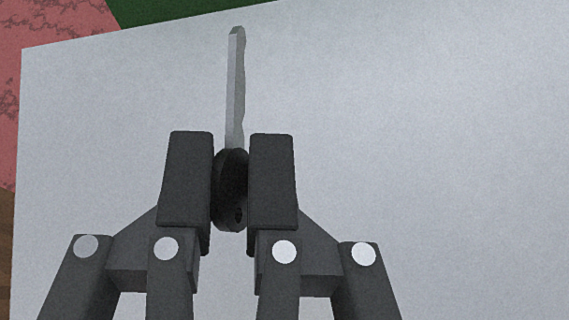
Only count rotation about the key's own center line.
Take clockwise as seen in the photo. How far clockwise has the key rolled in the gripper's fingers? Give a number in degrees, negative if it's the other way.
-26.4

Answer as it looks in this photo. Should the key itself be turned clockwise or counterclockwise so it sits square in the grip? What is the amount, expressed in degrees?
Clockwise, 26.4°
